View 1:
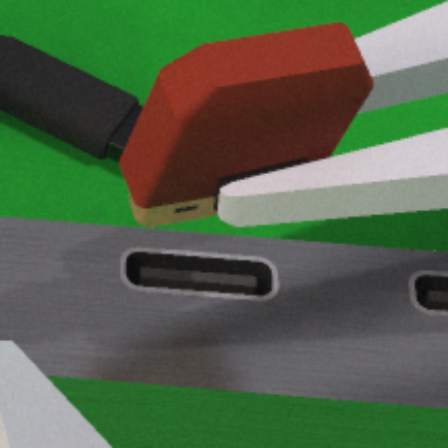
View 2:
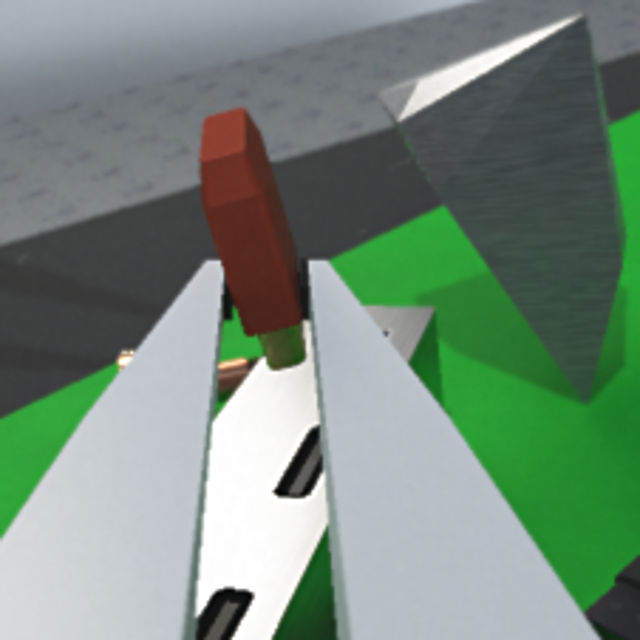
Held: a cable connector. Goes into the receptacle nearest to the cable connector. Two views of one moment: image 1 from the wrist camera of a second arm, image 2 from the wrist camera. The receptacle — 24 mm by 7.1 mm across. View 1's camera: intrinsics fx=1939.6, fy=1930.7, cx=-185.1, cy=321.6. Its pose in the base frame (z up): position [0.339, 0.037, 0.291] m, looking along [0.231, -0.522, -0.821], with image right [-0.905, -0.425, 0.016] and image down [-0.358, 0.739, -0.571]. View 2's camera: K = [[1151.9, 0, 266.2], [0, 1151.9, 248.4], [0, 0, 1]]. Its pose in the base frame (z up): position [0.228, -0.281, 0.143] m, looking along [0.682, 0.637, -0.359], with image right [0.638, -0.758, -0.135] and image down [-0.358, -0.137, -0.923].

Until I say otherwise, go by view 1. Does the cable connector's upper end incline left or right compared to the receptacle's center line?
Right
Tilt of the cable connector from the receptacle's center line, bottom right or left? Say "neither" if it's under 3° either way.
Left
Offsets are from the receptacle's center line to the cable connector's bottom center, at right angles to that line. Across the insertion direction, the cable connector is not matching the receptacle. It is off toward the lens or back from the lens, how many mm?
Toward the lens, 3.5 mm.
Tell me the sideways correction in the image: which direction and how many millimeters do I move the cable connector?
Right, 2.8 mm
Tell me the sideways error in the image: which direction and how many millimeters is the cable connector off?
Left, 2.8 mm
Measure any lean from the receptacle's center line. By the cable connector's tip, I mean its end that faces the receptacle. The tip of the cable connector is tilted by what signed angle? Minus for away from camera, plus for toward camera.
-5°
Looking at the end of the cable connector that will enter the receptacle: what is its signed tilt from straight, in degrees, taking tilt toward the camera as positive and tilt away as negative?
-5°
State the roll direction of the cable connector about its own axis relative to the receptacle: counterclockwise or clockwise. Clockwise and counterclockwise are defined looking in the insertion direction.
Counterclockwise
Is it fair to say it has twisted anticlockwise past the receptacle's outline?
Yes
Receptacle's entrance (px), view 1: (199, 273)
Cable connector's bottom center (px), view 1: (203, 198)
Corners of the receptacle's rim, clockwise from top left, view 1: (125, 250), (271, 262), (273, 297), (125, 285)
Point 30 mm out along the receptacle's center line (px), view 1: (234, 157)
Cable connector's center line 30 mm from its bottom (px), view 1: (262, 87)
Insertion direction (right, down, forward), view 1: [-0.02, 0.57, 0.82]
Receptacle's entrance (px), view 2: (310, 460)
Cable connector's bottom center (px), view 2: (285, 334)
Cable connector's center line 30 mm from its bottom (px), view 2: (237, 178)
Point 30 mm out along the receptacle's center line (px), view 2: (288, 306)
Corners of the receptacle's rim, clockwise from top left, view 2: (311, 424), (348, 426), (308, 500), (268, 497)
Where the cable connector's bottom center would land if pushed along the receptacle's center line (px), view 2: (302, 448)
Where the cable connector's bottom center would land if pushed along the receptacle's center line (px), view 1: (177, 285)
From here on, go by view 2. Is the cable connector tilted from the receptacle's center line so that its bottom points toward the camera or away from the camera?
Away
